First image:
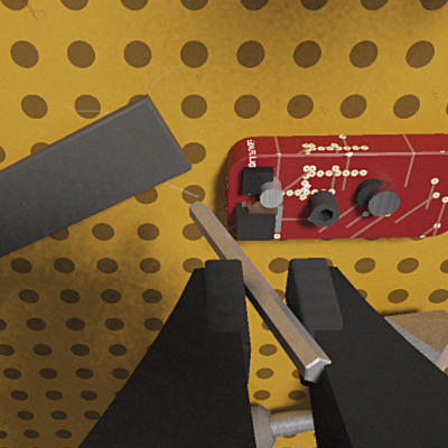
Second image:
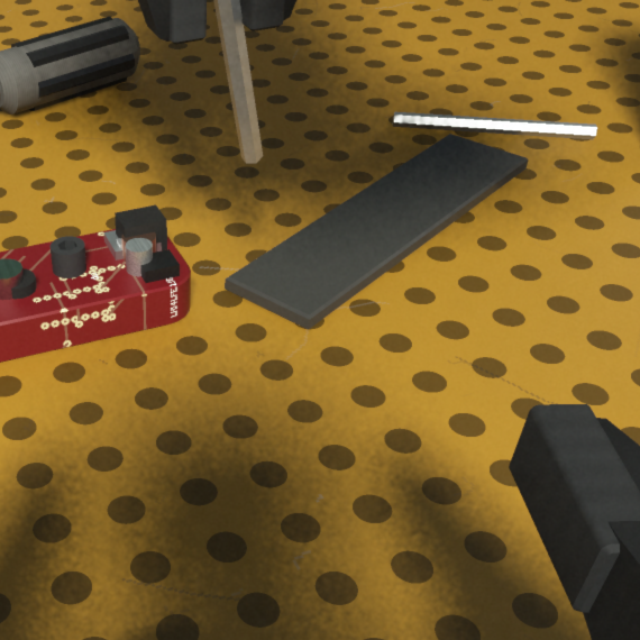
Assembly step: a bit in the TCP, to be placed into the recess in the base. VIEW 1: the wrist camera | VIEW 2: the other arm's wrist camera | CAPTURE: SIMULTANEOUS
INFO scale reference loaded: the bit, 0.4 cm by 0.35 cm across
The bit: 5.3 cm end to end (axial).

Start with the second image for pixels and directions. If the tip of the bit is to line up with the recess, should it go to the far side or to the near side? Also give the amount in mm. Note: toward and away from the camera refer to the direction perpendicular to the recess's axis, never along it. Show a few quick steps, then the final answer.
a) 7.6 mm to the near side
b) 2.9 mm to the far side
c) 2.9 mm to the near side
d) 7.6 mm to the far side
The second image: tip at [252, 157], recess at [67, 245]
The first image: tip at [197, 209], recess at [325, 215]
Let g be the gap along the axis, d the offset away from the second image's camera, and s the offset to the right in the second image
s ≈ 36.5 mm
In the second image it looks 13.3 mm out along the axis: 0.85 g + 0.52 d - 0.06 s = 13.3
In the first image it looks -23.7 mm across the axis (right is positive): -0.63 d - 0.78 s = -23.7
Solving: g = 22.9 mm, d = -7.6 mm
So: d

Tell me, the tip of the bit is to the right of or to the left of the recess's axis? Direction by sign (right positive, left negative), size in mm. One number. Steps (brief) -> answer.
Tip at [252, 157], recess at [67, 245]
Gap along the axis ≈ 22.5 mm
Pushed straight in, it lands at [246, 260]
Its miss has a component of 178.5 px right
Scale that way ≈ 4.89 px/mm
Offset = 178.5 / 4.89 = 36.5 mm
So: 36.5

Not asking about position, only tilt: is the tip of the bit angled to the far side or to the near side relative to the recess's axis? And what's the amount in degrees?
17° to the far side
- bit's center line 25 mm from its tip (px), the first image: [240, 267]
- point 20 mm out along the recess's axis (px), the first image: [341, 268]
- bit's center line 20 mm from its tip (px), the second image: [238, 70]
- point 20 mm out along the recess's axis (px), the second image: [59, 156]
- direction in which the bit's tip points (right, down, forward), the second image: [0.24, 0.51, 0.82]
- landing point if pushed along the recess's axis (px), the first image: [196, 151]

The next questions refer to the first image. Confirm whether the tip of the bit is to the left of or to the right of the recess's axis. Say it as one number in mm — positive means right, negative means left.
-27.7

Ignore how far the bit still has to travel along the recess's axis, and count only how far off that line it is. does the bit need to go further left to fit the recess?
no
